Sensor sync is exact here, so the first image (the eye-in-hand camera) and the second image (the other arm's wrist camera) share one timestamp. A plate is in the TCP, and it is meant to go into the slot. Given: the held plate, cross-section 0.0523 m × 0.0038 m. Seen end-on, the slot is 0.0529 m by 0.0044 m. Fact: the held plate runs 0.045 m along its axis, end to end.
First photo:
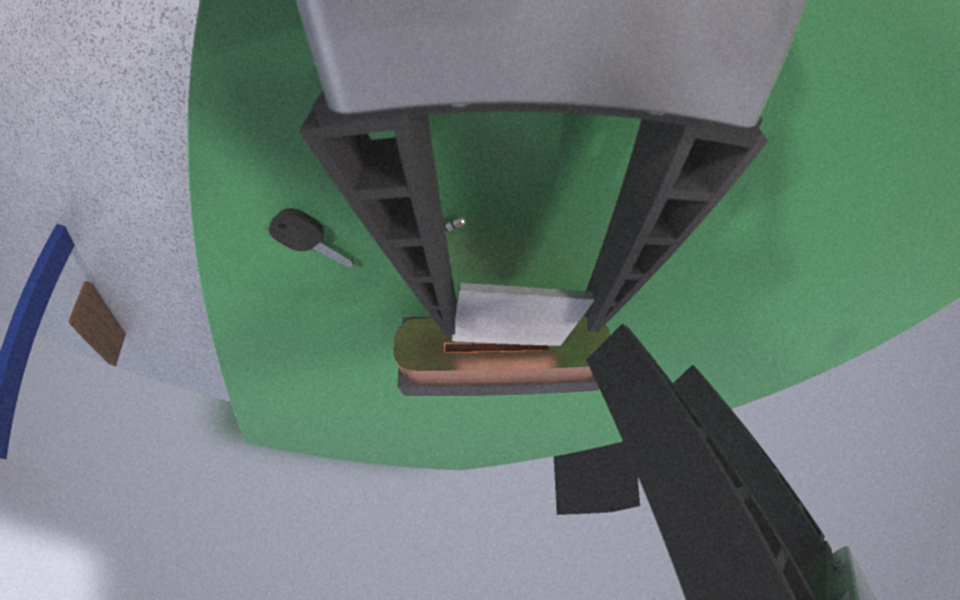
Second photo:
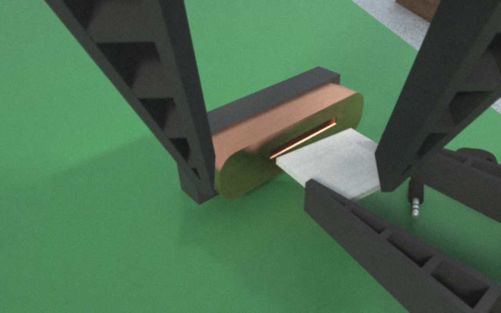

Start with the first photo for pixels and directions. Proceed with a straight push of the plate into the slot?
Not yet. Tilt the plate's rear end 7° left, pivoting on its leading end. Shift the plate 5 mm left and 1 mm to the far side. Then push it straight in.
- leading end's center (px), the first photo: (507, 340)
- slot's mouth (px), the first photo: (497, 346)
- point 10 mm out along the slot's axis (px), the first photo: (498, 338)
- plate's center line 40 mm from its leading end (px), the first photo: (526, 297)
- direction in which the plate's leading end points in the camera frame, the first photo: [-0.12, 0.50, 0.86]
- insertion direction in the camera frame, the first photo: [0.01, 0.50, 0.87]
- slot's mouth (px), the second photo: (305, 136)
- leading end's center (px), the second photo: (315, 145)
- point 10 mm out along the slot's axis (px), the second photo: (318, 143)
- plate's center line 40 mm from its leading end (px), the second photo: (369, 182)
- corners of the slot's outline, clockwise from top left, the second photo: (271, 150), (336, 116), (335, 123), (271, 157)
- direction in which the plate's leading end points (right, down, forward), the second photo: [-0.54, -0.47, 0.70]
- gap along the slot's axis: 11 mm
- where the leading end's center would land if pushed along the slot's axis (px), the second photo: (300, 136)
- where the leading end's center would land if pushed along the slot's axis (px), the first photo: (506, 349)

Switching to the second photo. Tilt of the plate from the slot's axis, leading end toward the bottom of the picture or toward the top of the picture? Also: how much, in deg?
up, 5°
